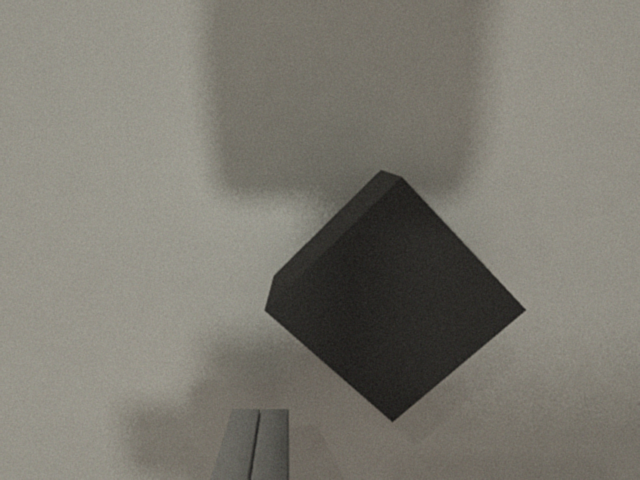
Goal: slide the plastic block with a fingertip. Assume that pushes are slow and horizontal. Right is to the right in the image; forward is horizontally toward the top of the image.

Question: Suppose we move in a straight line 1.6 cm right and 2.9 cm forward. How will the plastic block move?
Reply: It slides, and turns clockwise by about 15° (seen from above).

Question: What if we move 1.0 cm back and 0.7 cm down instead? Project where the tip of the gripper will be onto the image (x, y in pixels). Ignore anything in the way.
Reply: (266, 442)

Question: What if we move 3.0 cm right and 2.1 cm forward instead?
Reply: (392, 344)

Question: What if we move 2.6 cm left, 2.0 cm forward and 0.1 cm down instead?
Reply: (140, 350)
